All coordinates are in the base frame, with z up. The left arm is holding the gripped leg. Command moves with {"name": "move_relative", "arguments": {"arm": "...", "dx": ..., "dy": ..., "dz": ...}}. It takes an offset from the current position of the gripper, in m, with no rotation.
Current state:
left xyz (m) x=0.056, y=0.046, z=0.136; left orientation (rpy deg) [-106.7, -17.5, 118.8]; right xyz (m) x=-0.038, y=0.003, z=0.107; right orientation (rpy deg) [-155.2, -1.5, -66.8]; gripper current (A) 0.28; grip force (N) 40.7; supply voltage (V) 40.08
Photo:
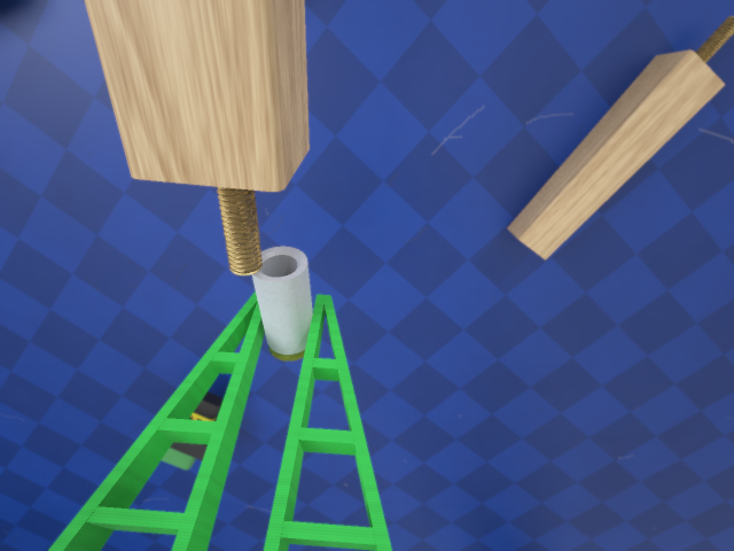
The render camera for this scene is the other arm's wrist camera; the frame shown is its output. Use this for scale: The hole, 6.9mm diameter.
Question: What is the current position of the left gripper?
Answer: x=0.056, y=0.046, z=0.136
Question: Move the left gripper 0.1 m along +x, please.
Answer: {"name": "move_relative", "arguments": {"arm": "left", "dx": 0.100, "dy": 0.000, "dz": 0.000}}
